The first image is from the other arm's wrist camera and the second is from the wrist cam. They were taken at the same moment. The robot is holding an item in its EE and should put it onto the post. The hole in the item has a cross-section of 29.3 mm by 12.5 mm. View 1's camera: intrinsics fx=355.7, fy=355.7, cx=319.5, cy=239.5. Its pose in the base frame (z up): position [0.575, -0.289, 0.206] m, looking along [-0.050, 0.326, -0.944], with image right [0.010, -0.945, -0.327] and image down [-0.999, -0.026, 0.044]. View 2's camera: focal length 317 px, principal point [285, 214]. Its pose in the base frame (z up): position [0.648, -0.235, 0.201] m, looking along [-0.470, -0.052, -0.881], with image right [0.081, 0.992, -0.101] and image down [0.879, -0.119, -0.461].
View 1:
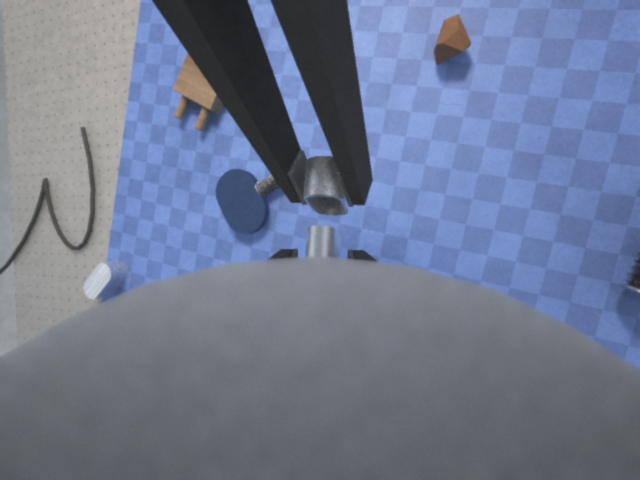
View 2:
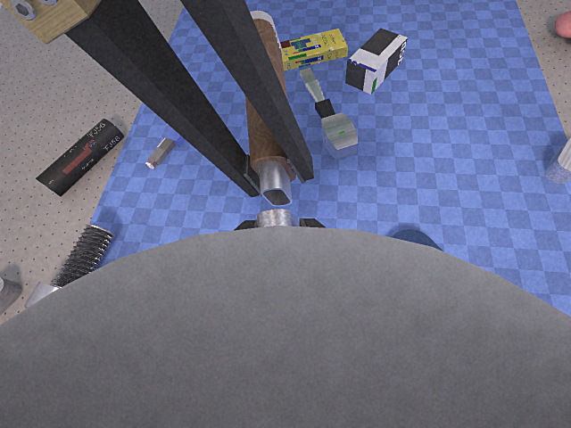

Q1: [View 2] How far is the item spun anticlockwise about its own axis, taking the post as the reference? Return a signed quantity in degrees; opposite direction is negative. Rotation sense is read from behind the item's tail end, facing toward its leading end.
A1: 0
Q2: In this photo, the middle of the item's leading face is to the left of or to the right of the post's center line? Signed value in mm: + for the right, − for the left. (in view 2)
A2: 0
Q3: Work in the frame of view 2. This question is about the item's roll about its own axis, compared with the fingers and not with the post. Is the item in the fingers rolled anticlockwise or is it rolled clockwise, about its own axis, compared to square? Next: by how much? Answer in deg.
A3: anticlockwise, 13°
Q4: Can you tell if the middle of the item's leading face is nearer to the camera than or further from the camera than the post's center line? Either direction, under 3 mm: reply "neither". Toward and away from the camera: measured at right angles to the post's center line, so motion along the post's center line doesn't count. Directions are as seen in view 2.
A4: neither
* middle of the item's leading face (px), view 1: [327, 206]
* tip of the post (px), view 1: [325, 232]
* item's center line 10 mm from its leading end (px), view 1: [329, 182]
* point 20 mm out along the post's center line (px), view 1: [329, 183]
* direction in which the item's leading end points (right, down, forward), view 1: [-0.07, 0.99, -0.15]
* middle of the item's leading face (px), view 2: [279, 218]
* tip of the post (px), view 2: [277, 198]
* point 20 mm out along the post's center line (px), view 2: [281, 239]
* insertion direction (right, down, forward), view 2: [-0.10, -0.96, 0.28]
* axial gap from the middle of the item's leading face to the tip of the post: 10 mm
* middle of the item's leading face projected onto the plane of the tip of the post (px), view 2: [276, 197]
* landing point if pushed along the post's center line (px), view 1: [325, 232]
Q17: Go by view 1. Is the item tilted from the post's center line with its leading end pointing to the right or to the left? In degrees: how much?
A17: 0°
